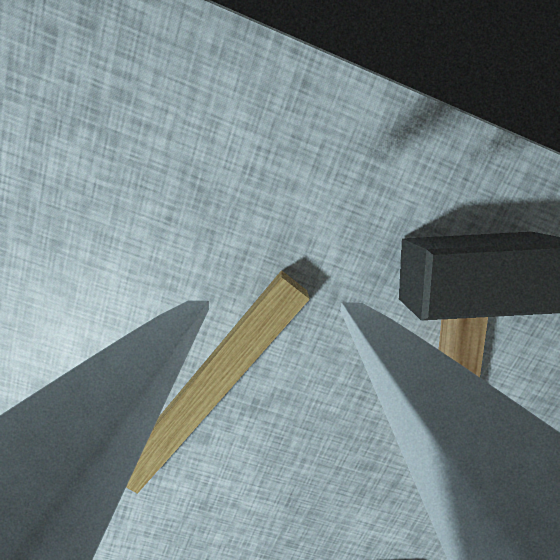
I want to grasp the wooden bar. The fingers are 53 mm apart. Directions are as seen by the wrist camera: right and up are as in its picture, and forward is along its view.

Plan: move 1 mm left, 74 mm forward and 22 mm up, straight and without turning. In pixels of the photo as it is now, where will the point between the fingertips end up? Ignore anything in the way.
[275, 261]

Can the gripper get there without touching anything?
Yes

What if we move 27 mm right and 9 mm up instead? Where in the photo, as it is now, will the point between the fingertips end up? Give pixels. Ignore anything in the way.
[341, 282]

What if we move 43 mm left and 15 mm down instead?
[167, 343]

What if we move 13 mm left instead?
[242, 305]

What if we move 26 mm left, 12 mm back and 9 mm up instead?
[203, 283]

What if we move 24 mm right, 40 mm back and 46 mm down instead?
[359, 479]

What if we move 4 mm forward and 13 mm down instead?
[275, 336]

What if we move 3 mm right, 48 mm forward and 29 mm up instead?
[281, 245]
